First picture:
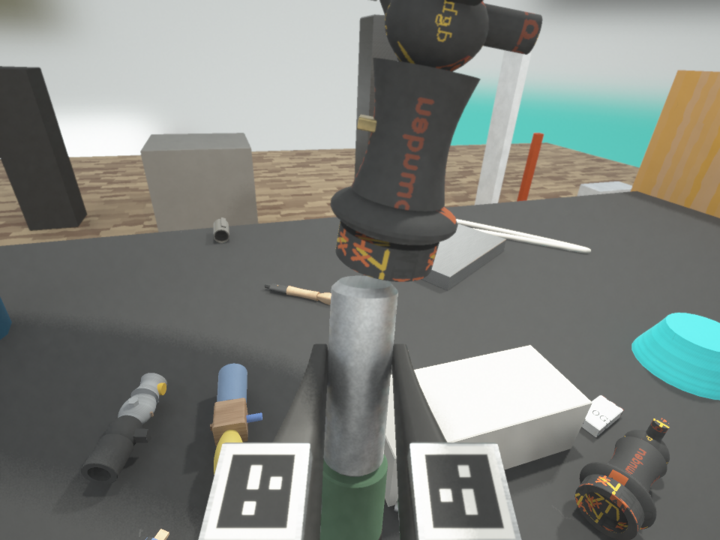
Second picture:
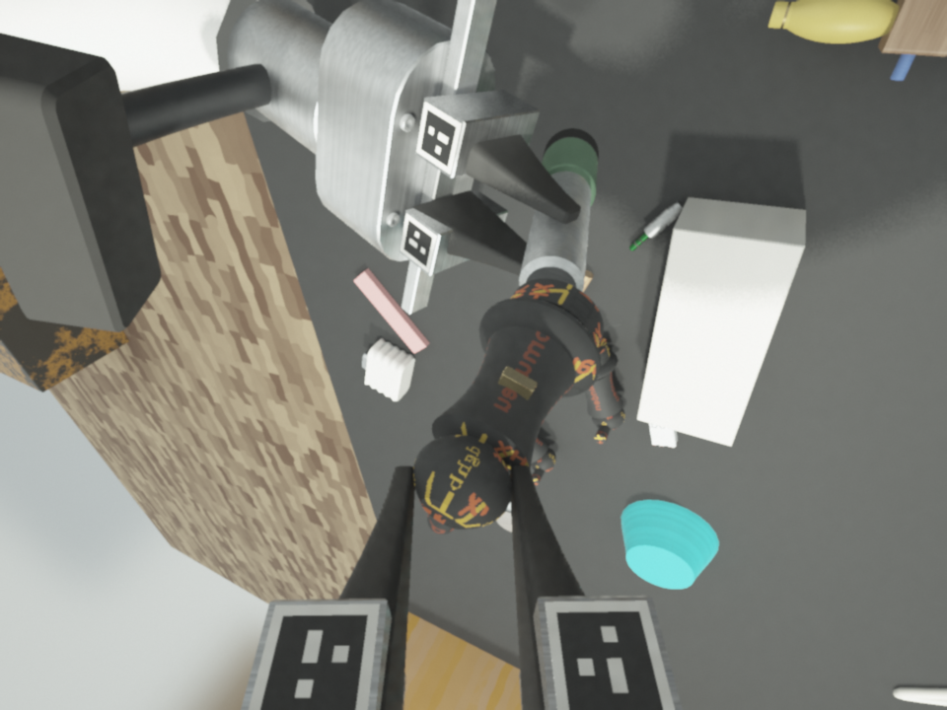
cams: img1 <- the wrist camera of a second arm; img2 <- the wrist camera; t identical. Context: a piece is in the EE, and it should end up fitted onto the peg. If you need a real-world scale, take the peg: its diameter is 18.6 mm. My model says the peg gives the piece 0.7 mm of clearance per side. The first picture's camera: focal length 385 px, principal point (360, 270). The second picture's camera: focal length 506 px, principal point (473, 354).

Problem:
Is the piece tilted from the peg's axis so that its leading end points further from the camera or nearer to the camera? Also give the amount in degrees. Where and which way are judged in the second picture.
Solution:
nearer, 3 deg
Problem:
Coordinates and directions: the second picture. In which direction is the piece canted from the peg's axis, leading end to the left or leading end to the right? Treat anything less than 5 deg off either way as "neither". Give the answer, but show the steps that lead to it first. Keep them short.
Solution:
Leading end at (555, 318)
50 mm back along its center line: (475, 457)
If it were straight, that would be at (535, 468)
The difference has a component of 61.8 px to the left
At about 4.57 px/mm, that's 61.8 / 4.57 = 13.5 mm
Its rear end leans asin(13.5 / 50) = 16° that way, so its leading end points to the right
Answer: right
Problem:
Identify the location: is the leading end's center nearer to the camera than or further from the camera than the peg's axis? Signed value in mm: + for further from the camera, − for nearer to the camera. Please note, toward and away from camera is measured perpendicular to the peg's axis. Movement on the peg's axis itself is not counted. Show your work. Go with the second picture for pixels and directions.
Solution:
The second picture: leading end at (555, 318), peg at (550, 287)
The first picture: leading end at (383, 258), peg at (365, 281)
Let g be the gap along the axis, d the offset away from the second picture's camera, and s the offset to the right in the second picture
s ≈ 2.7 mm
In the second picture it looks 8.3 mm out along the axis: 0.6 g + 0.8 d - 0.01 s = 8.3
In the first picture it looks 7.1 mm out along the axis: 0.97 g + 0.06 d + 0.23 s = 7.1
Solving: g = 6.3 mm, d = 5.7 mm
Answer: 5.7
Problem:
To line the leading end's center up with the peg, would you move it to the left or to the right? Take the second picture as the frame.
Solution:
left
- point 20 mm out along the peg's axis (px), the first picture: (370, 209)
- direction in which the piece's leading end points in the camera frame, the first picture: [-0.17, 0.88, 0.45]
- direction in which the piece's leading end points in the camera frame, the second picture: [0.46, -0.67, 0.59]
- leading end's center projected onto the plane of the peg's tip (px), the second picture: (557, 304)
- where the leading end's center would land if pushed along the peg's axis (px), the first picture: (381, 279)
